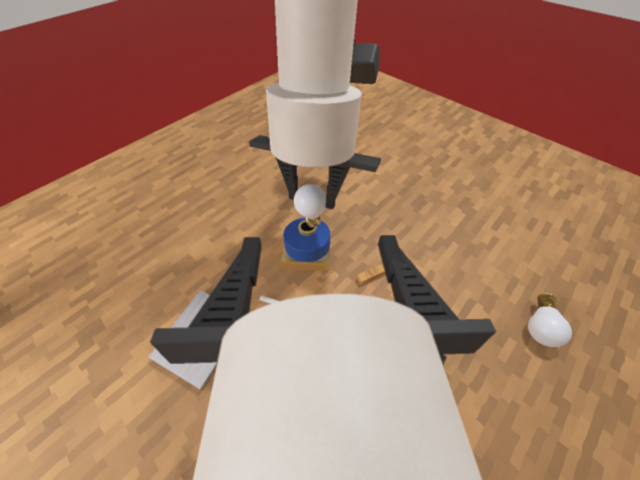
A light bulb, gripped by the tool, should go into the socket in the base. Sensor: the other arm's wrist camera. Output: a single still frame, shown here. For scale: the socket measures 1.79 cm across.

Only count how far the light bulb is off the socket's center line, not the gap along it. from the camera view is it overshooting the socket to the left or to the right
to the right
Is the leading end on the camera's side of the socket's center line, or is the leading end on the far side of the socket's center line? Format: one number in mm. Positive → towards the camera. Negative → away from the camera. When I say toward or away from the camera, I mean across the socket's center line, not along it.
5.7
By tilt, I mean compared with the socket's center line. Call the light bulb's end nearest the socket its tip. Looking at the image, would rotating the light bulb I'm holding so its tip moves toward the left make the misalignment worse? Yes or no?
No
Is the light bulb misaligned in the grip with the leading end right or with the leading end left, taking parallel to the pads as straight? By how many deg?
Left, 1°
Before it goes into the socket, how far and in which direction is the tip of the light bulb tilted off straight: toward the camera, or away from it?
11° away from the camera
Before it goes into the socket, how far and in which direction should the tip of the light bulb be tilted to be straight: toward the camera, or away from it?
11° toward the camera
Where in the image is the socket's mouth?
(307, 226)
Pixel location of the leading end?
(313, 221)
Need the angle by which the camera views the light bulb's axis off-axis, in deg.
35°
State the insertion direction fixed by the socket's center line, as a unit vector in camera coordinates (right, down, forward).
[0.00, 0.68, 0.74]
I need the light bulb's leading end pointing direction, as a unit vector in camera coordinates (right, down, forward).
[0.07, 0.51, 0.86]
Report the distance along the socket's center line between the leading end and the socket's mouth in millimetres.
13.4 mm
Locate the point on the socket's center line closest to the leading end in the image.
(307, 218)
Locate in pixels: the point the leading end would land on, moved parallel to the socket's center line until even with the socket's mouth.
(313, 229)
